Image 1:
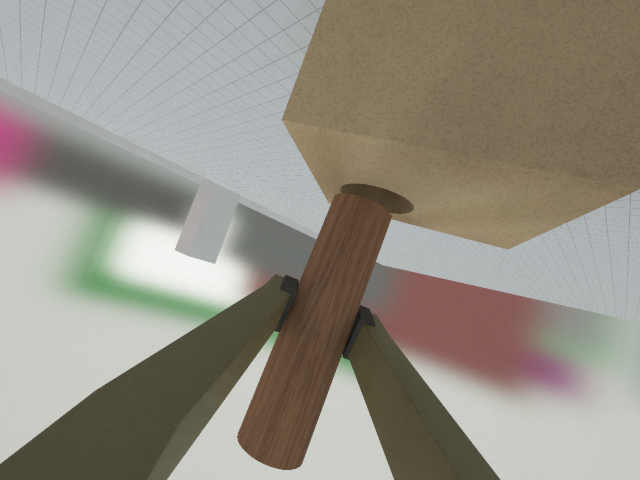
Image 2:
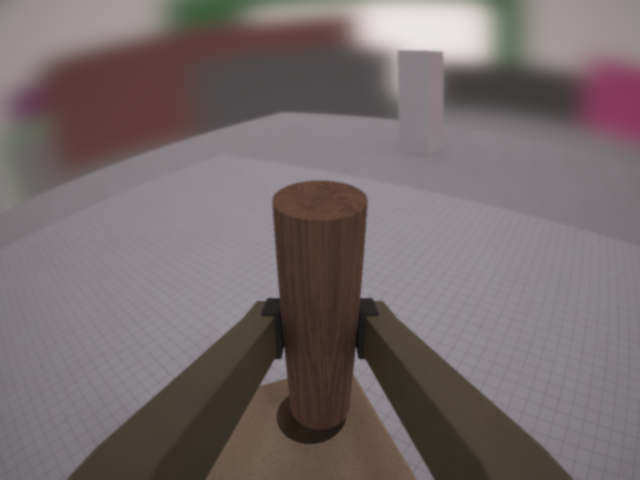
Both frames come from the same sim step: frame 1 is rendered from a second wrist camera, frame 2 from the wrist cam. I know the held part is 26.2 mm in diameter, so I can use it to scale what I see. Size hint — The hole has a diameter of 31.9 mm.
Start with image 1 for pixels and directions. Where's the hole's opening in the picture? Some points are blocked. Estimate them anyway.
(376, 199)
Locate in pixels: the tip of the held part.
(362, 208)
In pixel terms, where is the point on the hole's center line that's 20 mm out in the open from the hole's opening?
(362, 244)
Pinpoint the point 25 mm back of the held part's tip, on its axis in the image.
(341, 262)
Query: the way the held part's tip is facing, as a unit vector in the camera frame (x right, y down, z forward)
[0.37, -0.91, 0.18]
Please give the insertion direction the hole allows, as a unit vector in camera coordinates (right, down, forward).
[0.31, -0.94, 0.13]
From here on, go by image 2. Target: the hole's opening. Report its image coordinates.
(311, 414)
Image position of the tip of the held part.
(319, 404)
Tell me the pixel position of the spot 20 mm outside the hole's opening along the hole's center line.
(307, 388)
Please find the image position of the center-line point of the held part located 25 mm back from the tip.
(319, 370)
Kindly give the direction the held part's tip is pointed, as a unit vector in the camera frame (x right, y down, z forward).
[0.00, 0.86, 0.52]
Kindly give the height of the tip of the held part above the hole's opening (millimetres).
5 mm
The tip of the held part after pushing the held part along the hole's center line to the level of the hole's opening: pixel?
(320, 410)
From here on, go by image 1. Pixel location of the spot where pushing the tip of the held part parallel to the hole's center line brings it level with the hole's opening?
(365, 197)
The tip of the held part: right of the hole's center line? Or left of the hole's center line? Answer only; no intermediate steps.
Left
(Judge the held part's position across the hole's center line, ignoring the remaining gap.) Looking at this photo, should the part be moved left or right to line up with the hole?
It should be moved right.
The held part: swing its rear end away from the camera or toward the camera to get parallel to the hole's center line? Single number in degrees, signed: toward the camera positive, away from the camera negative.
-3
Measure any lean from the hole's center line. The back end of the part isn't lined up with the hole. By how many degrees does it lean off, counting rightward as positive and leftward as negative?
-3°
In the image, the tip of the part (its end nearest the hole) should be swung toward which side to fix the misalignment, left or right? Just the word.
left
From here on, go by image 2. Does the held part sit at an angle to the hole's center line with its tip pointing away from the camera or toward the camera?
Away
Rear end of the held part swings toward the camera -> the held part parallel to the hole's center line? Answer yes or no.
No
